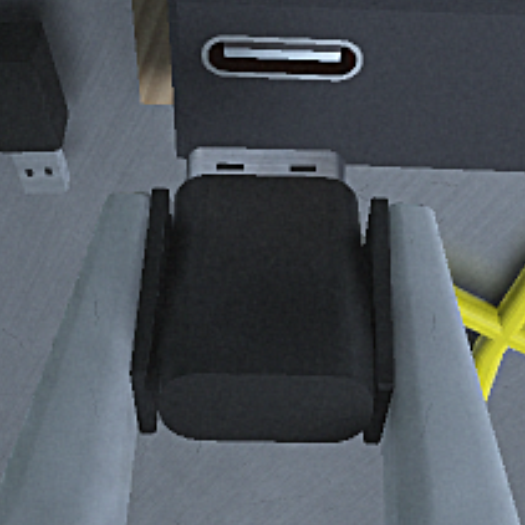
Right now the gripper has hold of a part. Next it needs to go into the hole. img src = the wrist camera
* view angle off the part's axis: 33 degrees
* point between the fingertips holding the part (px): [268, 226]
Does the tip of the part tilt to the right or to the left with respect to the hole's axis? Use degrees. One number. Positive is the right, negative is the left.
-1
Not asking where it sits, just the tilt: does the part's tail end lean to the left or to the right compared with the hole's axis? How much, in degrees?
1 degree right
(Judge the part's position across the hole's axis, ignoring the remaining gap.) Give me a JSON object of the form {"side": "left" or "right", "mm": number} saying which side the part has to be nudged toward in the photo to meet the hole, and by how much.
{"side": "right", "mm": 2}
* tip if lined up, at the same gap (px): [278, 166]
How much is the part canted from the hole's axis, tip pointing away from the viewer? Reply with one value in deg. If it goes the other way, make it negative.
12
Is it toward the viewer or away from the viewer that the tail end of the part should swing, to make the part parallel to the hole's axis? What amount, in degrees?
12 degrees away
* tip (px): [265, 164]
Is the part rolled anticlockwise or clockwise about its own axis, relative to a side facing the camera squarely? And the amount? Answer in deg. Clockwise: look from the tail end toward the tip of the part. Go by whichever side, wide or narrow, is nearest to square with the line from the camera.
2 degrees clockwise
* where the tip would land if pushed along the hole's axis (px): [270, 56]
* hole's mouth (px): [282, 58]
